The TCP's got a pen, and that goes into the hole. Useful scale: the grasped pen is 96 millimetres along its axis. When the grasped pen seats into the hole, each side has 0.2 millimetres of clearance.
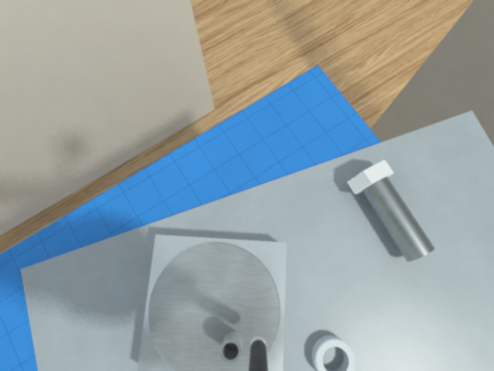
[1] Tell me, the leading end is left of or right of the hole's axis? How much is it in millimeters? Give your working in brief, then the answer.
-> Leading end at (258, 343), hole at (230, 351)
Gap along the axis ≈ 2.7 mm
Pushed straight in, it lands at (258, 342)
Its miss has a component of 27.6 px right
Scale that way ≈ 1.64 px/mm
Offset = 27.6 / 1.64 = 16.8 mm
So: 16.8 mm right
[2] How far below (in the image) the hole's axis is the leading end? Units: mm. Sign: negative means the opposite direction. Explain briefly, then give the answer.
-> Leading end at (258, 343), hole at (230, 351)
Gap along the axis ≈ 2.7 mm
Pushed straight in, it lands at (258, 342)
Its miss has a component of 8.3 px up in the image
Scale that way ≈ 1.8 px/mm
Offset = 8.3 / 1.8 = 4.6 mm
So: -4.6
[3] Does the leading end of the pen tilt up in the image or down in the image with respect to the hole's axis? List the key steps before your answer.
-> Leading end at (258, 343)
30 mm back along its center line: (258, 360)
If it were straight, that would be at (259, 355)
The difference has a component of 4.7 px down in the image
At about 2.15 px/mm, that's 4.7 / 2.15 = 2.2 mm
Its tail end leans asin(2.2 / 30) = 4° that way, so its leading end points up in the image
So: up
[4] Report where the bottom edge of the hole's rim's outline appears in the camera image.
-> (230, 359)
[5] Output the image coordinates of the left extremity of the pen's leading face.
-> (252, 343)
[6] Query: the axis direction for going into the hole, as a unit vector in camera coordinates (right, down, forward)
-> [0.01, 0.26, 0.97]
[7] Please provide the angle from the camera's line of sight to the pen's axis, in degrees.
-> 15
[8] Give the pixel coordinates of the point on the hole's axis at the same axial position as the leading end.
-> (230, 352)
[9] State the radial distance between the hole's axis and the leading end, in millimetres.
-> 17.4
